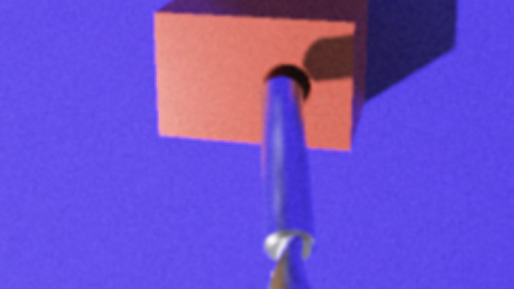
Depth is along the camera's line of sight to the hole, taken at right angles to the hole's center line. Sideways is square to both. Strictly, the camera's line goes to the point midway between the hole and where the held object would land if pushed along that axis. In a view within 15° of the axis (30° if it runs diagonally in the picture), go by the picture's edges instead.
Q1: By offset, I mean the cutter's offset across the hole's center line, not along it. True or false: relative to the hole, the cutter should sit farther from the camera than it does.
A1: True

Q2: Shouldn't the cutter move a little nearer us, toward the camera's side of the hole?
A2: No

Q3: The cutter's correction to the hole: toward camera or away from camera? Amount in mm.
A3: Away from camera, 1.2 mm.

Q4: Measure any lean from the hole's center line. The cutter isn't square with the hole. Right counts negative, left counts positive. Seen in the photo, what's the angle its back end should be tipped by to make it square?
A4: 21°

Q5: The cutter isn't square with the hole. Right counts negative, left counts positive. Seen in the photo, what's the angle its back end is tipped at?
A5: -21°

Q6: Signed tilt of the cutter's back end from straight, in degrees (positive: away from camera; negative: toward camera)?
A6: +11°

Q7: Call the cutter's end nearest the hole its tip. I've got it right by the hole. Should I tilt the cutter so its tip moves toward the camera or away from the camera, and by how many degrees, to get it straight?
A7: Tip away from the camera, 11°

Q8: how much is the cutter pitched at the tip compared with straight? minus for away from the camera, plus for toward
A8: +11°
